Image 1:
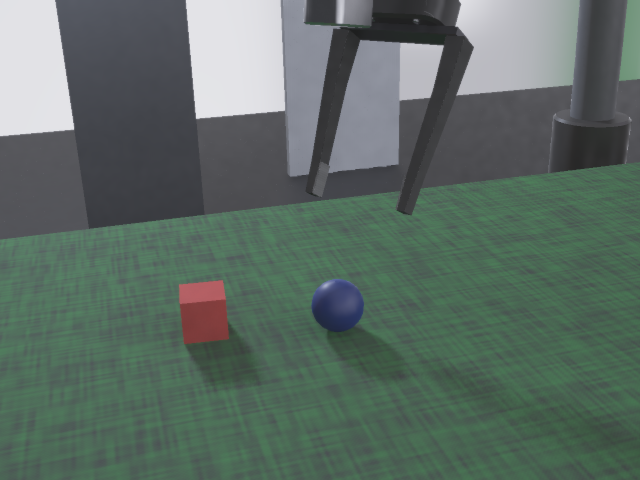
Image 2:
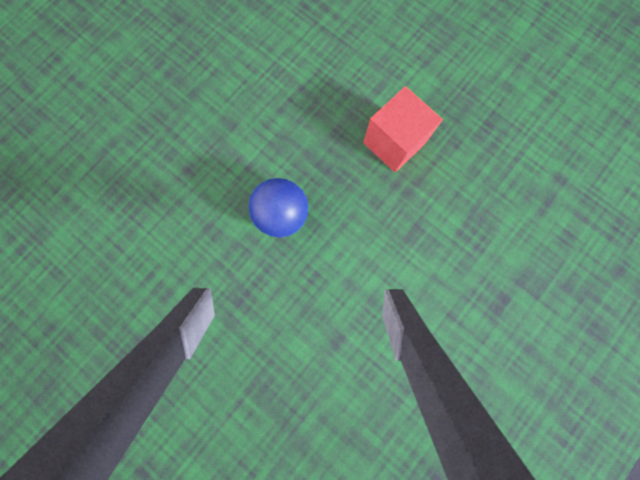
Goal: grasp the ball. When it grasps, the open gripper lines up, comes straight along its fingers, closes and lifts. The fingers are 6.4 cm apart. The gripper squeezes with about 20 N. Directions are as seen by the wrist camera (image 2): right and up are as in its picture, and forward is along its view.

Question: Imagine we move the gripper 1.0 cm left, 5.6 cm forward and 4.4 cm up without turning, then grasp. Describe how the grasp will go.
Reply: It's held firmly, and lifts cleanly.

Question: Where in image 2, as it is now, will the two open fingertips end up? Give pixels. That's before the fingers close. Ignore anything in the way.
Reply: [230, 203] and [343, 204]

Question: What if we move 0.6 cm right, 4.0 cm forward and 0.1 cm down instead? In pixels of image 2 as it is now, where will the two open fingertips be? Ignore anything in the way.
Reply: [253, 287] and [379, 288]

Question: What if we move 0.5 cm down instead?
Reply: [212, 314] and [383, 315]

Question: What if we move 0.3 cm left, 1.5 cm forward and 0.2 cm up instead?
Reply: [218, 290] and [368, 291]

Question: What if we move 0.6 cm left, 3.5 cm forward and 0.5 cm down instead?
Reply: [226, 296] and [355, 297]
